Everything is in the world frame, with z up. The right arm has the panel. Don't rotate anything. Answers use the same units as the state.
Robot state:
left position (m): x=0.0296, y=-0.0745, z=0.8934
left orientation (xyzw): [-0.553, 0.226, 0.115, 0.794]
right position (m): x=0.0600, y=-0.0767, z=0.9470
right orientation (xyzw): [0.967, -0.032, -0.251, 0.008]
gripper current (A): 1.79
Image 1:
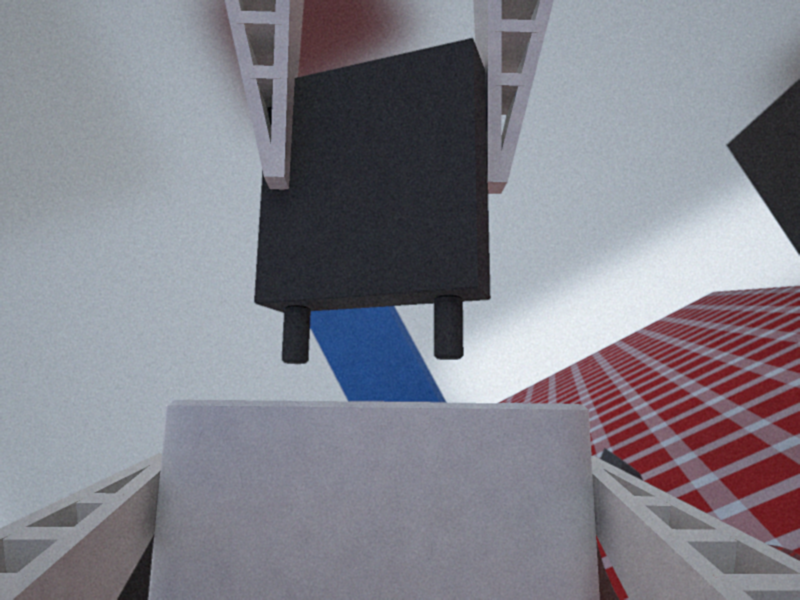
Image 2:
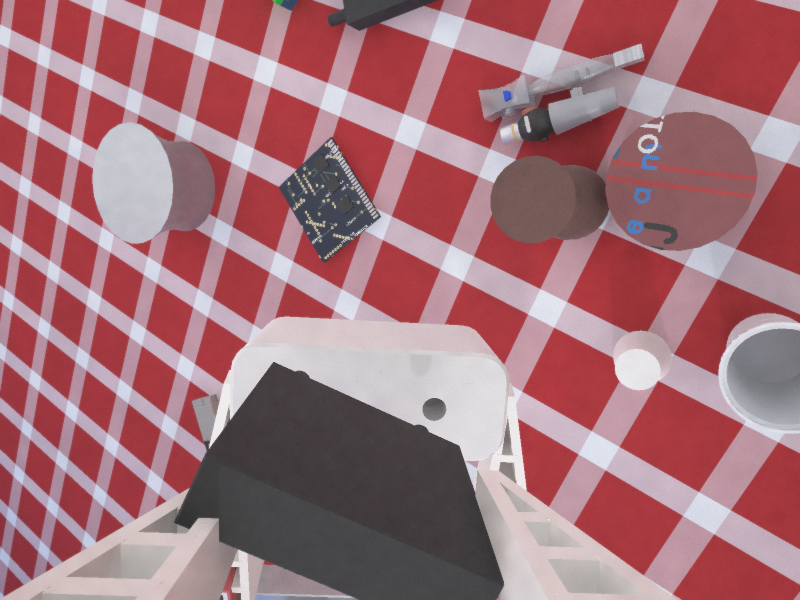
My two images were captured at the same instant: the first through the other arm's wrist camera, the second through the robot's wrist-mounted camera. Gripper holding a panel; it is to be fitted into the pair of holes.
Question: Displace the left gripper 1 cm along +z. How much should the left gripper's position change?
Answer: x=0.0000, y=0.0000, z=0.0100
